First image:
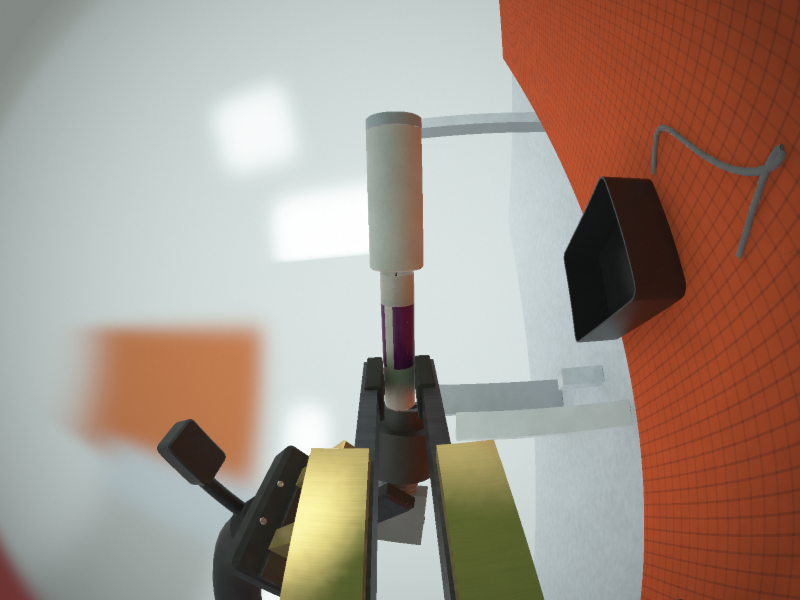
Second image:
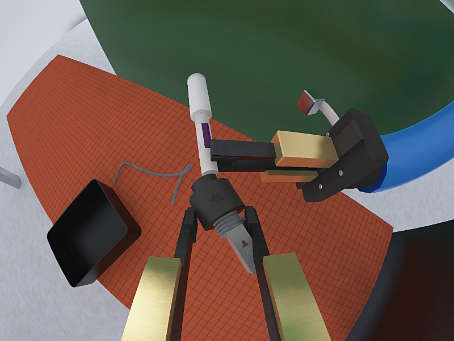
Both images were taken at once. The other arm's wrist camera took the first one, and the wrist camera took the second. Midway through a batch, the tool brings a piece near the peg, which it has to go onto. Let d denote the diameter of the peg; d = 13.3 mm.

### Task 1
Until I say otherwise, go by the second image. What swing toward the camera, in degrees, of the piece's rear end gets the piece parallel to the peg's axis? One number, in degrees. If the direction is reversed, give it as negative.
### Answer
-2.9
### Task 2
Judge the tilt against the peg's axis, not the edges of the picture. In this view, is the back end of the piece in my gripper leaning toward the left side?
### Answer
No
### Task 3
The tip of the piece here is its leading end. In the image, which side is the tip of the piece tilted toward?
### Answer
Left
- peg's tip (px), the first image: [400, 405]
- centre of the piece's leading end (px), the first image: [403, 405]
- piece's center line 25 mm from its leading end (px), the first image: [399, 454]
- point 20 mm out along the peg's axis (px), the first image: [401, 439]
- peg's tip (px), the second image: [210, 176]
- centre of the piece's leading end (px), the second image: [203, 182]
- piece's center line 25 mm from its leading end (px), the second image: [219, 209]
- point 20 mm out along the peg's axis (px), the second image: [214, 200]
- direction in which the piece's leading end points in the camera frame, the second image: [-0.51, -0.76, 0.40]
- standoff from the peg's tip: 3.8 mm
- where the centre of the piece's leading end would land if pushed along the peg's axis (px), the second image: [202, 177]
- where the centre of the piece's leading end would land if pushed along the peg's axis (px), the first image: [403, 398]
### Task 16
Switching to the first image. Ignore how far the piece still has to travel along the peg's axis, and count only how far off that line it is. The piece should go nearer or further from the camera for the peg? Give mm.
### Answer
Nearer, 5.9 mm.
